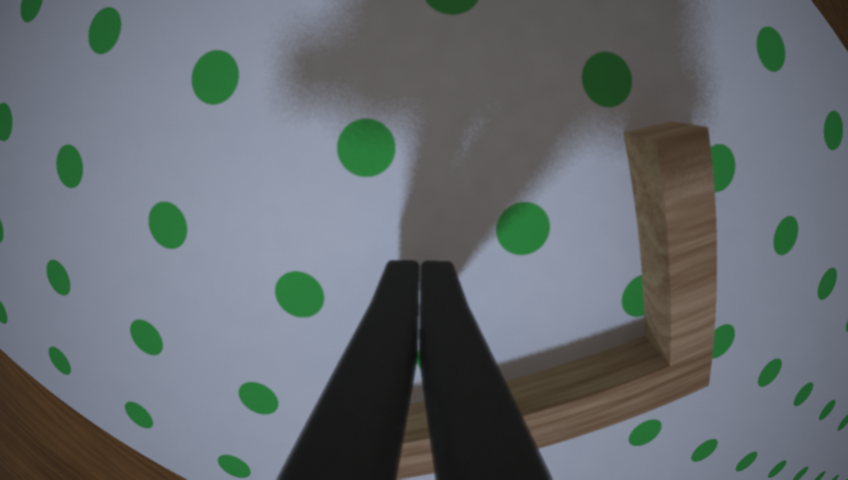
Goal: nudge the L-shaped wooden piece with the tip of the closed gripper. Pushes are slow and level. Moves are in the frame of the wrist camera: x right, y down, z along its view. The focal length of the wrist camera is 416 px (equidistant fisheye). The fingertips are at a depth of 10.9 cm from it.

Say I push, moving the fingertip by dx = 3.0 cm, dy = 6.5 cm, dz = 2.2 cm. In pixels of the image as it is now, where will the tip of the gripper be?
(506, 462)

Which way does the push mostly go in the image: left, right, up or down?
down

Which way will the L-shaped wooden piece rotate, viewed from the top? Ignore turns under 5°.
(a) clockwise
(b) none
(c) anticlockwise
c
